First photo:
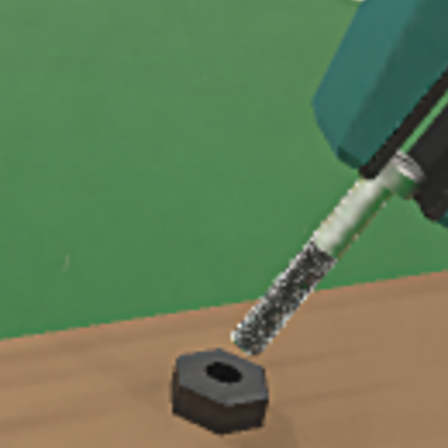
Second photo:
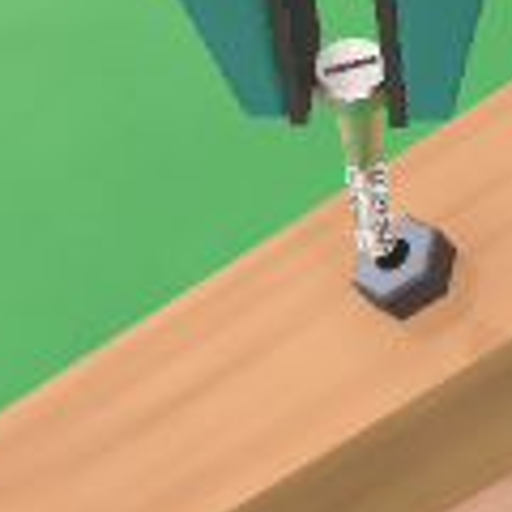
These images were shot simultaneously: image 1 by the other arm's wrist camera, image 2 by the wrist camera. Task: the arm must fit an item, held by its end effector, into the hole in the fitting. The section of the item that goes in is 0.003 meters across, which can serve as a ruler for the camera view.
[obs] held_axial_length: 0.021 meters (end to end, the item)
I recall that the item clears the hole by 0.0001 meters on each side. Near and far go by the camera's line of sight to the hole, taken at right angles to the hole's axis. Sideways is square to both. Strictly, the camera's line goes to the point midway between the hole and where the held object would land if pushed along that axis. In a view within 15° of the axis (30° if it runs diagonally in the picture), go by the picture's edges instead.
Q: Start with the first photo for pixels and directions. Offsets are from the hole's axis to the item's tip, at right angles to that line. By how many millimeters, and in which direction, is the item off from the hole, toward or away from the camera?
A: 1.0 mm toward the camera
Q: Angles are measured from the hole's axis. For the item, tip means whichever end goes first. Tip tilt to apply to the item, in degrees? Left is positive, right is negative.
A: -25°
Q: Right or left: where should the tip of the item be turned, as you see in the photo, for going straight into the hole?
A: right
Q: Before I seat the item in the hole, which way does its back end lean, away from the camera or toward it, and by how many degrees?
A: Away from the camera, by 10 degrees.
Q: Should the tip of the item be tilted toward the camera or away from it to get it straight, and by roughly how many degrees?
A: Away from the camera, 10°
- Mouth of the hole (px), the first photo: [223, 372]
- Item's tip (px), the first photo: [244, 346]
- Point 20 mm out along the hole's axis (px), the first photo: [272, 163]
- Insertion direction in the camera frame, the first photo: [-0.17, 0.91, 0.38]
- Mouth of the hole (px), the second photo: [392, 255]
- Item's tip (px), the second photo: [376, 242]
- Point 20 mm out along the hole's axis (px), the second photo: [252, 110]
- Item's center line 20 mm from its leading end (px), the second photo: [352, 73]
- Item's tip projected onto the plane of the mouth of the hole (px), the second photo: [399, 265]
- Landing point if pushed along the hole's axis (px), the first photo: [235, 381]
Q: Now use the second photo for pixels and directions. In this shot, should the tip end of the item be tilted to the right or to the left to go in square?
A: It should be tilted to the right.
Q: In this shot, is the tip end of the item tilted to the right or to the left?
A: It's tilted to the left.
